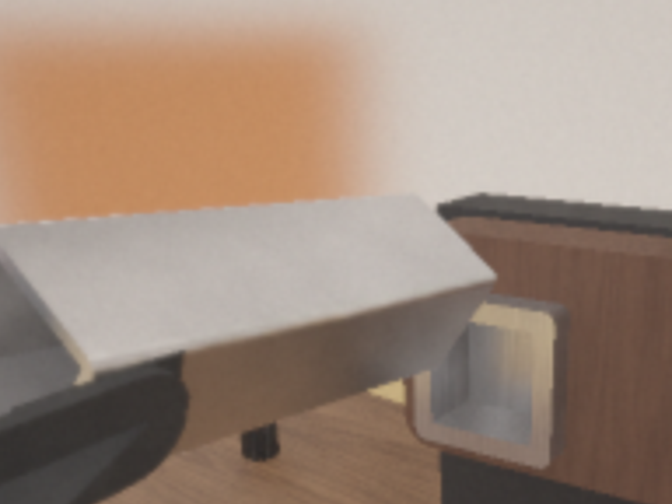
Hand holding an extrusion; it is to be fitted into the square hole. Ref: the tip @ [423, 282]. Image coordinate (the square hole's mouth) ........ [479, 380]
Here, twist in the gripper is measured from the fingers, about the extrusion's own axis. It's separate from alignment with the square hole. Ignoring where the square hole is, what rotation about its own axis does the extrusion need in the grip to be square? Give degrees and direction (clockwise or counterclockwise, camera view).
14° counterclockwise

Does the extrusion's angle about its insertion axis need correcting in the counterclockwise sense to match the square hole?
Yes.
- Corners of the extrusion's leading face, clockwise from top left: [412, 188], [499, 278], [434, 372], [356, 287]

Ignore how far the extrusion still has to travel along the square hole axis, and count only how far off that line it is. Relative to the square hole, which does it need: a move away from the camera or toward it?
away

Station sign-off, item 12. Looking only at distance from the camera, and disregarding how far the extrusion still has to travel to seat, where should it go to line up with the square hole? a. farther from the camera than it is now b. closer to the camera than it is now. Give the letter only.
a
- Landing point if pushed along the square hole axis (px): [475, 262]
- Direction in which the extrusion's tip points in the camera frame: [0.58, -0.25, 0.78]

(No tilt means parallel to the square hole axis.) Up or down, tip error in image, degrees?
Down 6°

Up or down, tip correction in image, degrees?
Up 6°

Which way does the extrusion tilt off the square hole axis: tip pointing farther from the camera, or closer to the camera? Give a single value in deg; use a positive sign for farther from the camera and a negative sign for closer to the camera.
-1

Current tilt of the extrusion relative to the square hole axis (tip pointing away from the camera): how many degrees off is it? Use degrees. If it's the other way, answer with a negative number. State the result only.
-1
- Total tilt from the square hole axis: 6°
